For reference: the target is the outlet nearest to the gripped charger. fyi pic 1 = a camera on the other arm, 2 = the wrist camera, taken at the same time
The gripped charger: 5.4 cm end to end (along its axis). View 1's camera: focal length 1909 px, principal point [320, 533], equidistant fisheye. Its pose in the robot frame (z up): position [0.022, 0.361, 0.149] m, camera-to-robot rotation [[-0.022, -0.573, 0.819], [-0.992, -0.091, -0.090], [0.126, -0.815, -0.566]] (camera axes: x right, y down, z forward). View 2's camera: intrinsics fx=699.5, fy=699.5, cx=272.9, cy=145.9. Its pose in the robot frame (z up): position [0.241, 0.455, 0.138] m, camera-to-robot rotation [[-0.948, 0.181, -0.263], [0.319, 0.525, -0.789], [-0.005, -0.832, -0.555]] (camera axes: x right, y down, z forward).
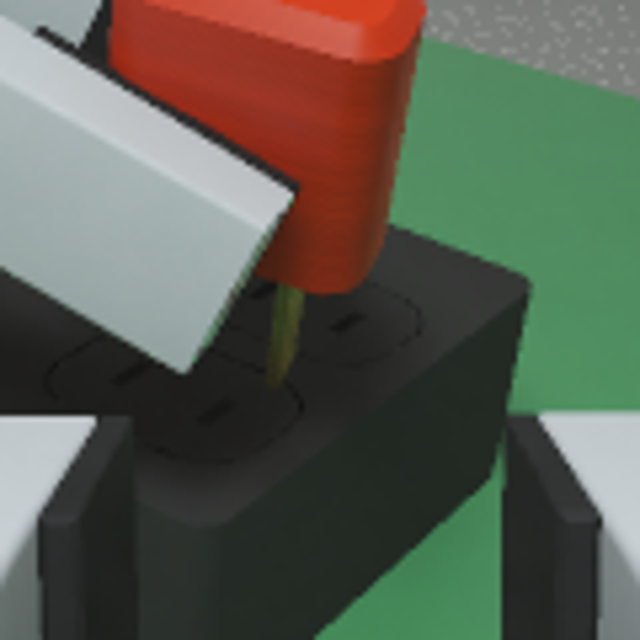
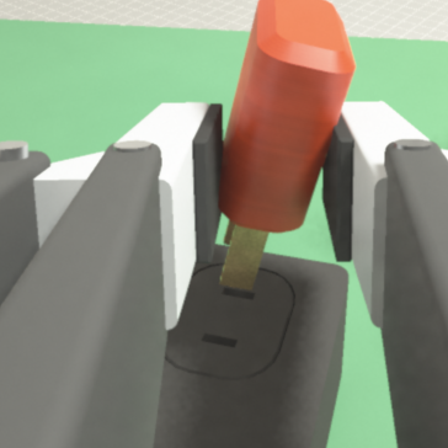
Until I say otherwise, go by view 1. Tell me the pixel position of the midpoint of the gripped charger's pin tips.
[227, 356]

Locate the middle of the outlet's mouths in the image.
[173, 392]

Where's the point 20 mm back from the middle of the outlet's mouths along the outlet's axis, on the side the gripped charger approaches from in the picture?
[188, 243]

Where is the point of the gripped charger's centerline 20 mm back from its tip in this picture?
[242, 226]

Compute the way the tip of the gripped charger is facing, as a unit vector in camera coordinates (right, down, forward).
[-0.11, 0.64, 0.76]

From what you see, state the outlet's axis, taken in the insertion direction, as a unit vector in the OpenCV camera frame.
[-0.13, 0.81, 0.57]

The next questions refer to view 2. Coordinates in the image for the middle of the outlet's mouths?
[229, 316]

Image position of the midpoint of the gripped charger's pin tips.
[236, 265]

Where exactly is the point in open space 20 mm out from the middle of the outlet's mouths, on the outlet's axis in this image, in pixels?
[225, 240]

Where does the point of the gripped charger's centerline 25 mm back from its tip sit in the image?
[266, 162]

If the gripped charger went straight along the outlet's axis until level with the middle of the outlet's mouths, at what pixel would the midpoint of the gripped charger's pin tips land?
[237, 292]

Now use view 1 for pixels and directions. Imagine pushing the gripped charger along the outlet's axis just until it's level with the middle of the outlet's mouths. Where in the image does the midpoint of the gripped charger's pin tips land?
[221, 411]

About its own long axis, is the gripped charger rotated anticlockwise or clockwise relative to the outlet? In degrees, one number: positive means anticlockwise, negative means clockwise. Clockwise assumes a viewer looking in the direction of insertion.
15

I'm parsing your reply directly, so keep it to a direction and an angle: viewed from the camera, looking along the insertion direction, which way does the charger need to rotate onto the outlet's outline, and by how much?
clockwise 15°

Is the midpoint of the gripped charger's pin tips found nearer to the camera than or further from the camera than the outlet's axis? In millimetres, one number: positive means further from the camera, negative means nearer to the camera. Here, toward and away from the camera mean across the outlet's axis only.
-3.3

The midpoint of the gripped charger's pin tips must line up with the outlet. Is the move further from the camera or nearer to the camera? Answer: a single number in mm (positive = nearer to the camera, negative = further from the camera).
-3.3

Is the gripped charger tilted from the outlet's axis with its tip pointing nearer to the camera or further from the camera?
further

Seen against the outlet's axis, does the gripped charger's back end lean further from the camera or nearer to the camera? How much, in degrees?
15° nearer

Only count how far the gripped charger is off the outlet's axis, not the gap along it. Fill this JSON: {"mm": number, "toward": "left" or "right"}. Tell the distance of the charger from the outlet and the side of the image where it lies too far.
{"mm": 5.9, "toward": "right"}

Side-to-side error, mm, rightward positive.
5.9 mm
